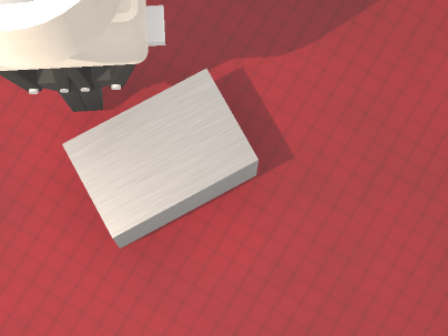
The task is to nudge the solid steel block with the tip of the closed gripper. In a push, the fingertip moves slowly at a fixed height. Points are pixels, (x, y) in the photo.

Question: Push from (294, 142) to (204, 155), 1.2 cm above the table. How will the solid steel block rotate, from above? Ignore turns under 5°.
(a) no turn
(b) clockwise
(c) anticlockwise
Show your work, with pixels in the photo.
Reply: In the photo, it goes mostly left.
The center of mass is at (162, 160).
The push's line passes through the center of mass.
Pushing left, through the center of mass, slides it with almost no turn.
Answer: a
